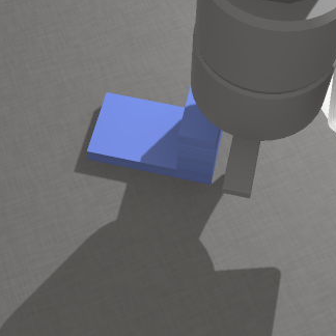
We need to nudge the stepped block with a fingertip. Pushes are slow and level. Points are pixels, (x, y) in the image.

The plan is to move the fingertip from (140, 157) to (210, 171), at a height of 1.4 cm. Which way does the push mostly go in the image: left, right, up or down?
right

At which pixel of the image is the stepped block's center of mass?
(180, 130)

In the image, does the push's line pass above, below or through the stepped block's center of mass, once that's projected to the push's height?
Below it

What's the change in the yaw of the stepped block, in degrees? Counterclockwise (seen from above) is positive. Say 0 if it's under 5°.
34
